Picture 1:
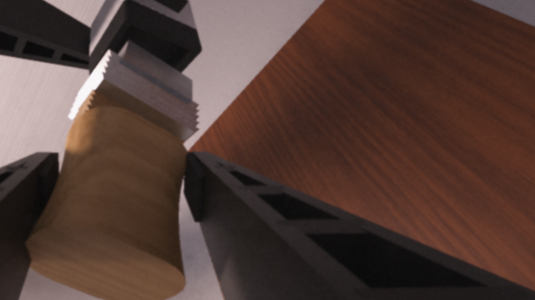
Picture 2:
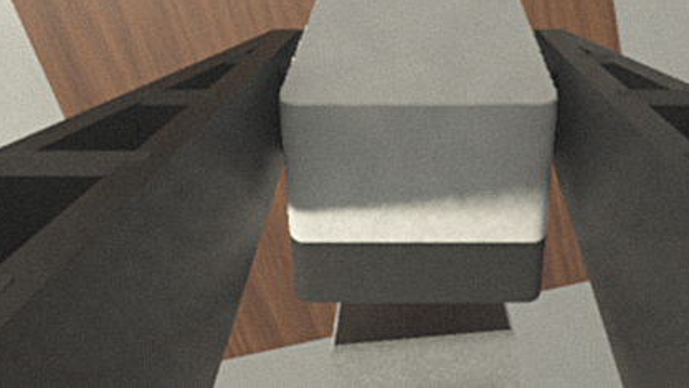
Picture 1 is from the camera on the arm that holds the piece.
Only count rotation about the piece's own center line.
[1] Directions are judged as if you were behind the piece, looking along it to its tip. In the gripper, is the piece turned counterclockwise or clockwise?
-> clockwise
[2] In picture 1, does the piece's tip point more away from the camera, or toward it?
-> away
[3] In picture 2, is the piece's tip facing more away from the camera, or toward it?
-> toward
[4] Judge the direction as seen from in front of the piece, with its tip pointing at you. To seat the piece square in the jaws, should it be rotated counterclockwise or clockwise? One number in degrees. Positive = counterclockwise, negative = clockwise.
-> -31.1
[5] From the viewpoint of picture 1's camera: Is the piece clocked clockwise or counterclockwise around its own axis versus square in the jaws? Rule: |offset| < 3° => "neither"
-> clockwise
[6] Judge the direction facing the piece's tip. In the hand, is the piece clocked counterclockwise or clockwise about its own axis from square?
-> counterclockwise
